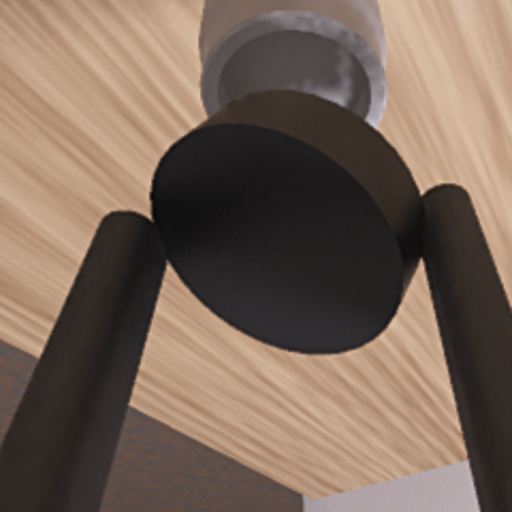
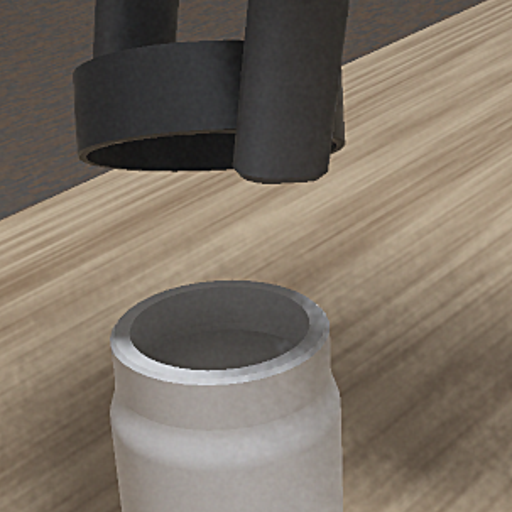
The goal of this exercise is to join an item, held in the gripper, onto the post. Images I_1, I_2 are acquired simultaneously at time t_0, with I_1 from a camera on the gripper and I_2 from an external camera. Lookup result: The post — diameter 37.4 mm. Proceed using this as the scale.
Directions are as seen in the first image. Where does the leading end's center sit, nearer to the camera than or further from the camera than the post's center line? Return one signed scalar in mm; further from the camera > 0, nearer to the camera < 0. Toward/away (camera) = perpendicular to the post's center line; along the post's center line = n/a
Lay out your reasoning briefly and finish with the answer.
The first image: leading end at [306, 209], post at [295, 100]
The second image: leading end at [211, 153], post at [219, 325]
Let g be the gap along the axis, d the offset away from the first image's camera, and s the offset to the right in the first image
s ≈ 1.3 mm
In the first image it looks 17.9 mm out along the axis: 0.58 g + 0.81 d - 0.01 s = 17.9
In the second image it looks 27.1 mm out along the axis: 0.89 g - 0.16 d - 0.43 s = 27.1
Solving: g = 31.1 mm, d = -0.1 mm
So: -0.1
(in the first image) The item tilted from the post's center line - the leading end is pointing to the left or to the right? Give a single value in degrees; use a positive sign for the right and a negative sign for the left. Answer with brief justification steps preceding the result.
Leading end at [306, 209]
10 mm back along its center line: [279, 243]
If it were straight, that would be at [307, 255]
The difference has a component of 28.3 px to the left
At about 6.48 px/mm, that's 28.3 / 6.48 = 4.4 mm
Its tail end leans asin(4.4 / 10) = 26° that way, so its leading end points to the right
So: 26
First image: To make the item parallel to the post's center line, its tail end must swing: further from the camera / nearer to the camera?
Further
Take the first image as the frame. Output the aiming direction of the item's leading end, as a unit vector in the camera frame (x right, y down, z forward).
[0.32, -0.56, 0.77]
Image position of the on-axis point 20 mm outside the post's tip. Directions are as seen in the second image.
[211, 216]
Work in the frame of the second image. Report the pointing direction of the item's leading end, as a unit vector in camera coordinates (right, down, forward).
[0.05, 1.00, 0.03]
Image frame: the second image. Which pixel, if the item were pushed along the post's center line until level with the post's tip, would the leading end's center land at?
[224, 328]
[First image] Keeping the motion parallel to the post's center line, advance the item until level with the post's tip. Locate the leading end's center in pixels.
[302, 98]
